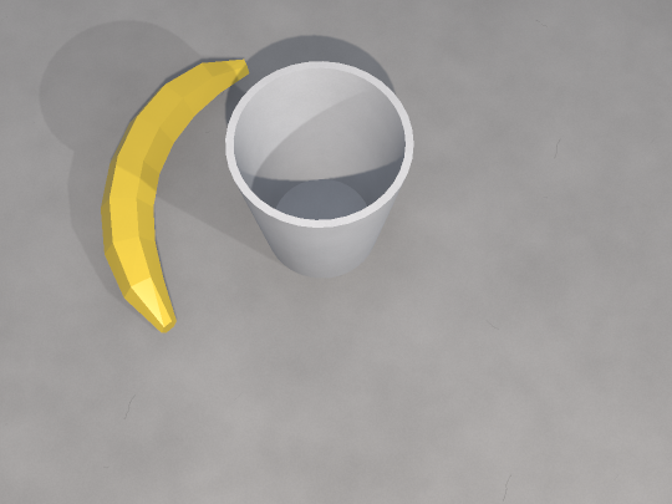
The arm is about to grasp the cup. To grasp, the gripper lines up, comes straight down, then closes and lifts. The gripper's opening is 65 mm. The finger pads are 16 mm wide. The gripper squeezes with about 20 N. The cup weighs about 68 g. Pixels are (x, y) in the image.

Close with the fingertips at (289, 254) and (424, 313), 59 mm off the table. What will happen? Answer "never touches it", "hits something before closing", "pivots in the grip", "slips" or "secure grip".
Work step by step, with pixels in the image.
Way in: a finger hits the cup at (269, 215).
Answer: hits something before closing
